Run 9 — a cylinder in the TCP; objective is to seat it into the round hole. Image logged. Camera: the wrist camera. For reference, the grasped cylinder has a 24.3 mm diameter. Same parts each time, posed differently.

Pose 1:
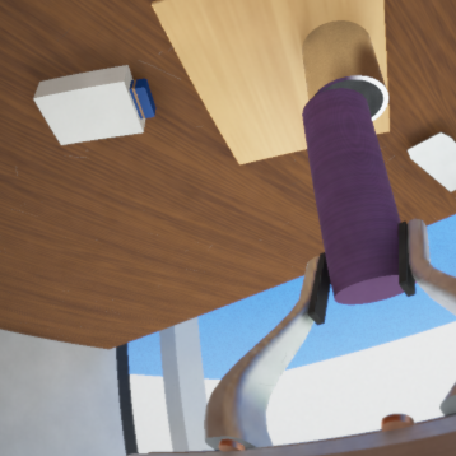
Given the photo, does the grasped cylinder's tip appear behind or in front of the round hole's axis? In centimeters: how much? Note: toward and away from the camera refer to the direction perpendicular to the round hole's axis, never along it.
0.19 cm behind
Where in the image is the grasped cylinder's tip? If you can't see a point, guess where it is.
(335, 111)

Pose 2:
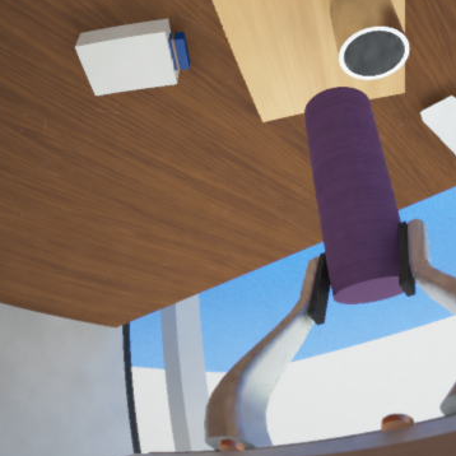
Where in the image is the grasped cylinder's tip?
(337, 110)

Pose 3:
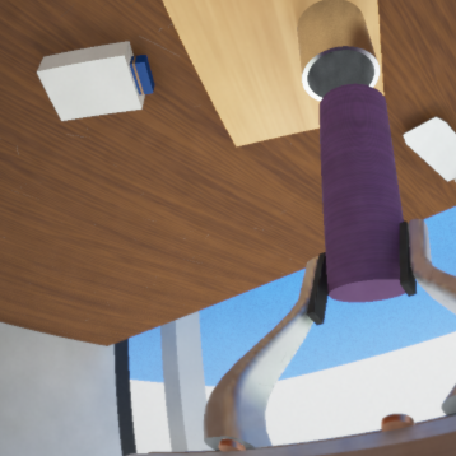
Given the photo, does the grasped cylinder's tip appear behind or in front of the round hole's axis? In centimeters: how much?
0.54 cm behind
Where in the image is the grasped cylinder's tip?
(352, 106)

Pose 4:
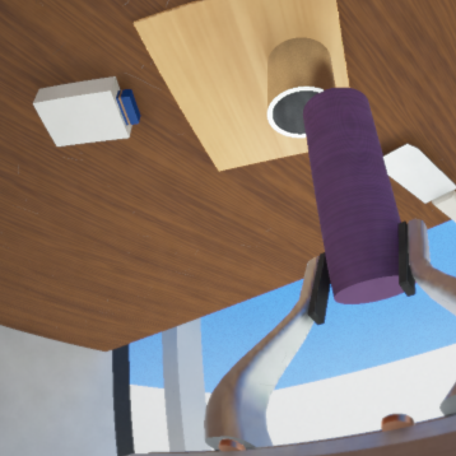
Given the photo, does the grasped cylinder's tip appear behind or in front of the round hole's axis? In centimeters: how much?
1.04 cm in front
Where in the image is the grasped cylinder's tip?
(336, 110)

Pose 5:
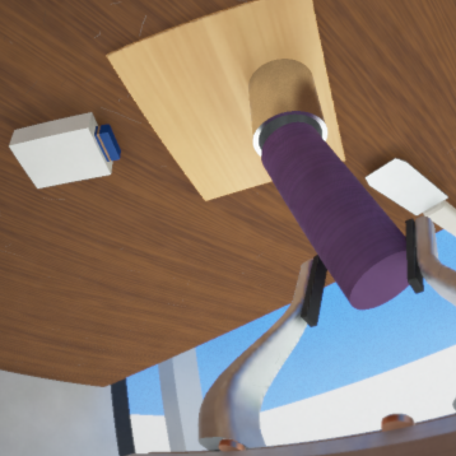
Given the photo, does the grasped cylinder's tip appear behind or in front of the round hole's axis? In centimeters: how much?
0.19 cm behind
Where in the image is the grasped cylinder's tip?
(290, 149)

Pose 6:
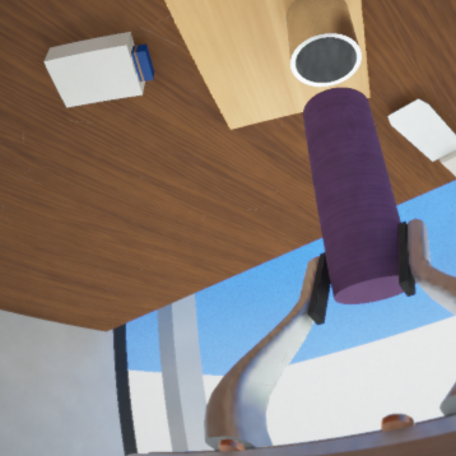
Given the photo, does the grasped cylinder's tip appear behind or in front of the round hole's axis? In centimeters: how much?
0.00 cm
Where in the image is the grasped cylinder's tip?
(336, 110)

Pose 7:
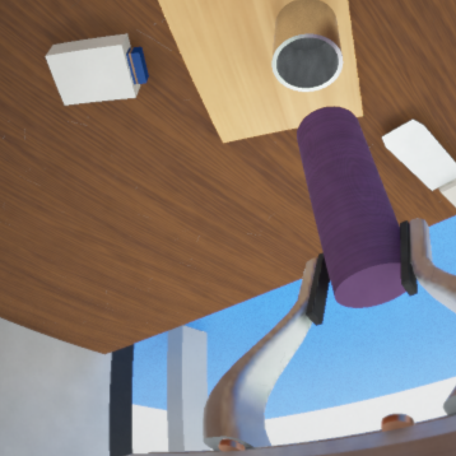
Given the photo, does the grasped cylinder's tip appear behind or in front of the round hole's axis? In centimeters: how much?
1.35 cm behind
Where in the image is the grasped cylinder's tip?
(328, 131)
